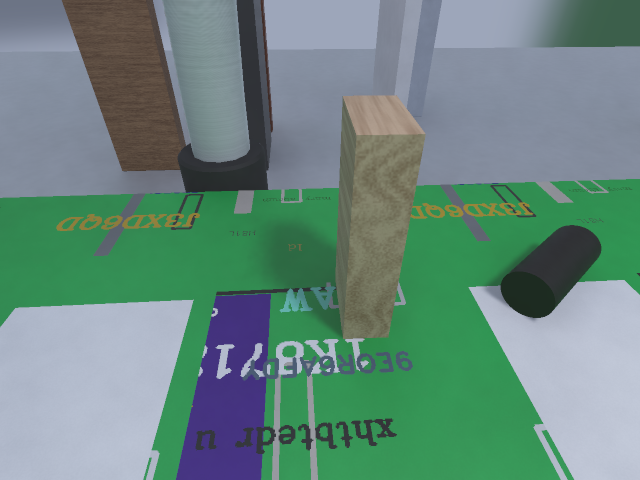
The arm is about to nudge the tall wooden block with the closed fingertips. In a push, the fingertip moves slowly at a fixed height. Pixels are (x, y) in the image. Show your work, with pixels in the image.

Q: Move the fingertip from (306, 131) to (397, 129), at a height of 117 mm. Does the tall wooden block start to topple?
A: Center of mass: (367, 227)
The push is 117 mm up, and the edge of the base is 14 mm past the center of mass.
Tipping takes table friction over about 0.1, and most tables have more.
Answer: Yes
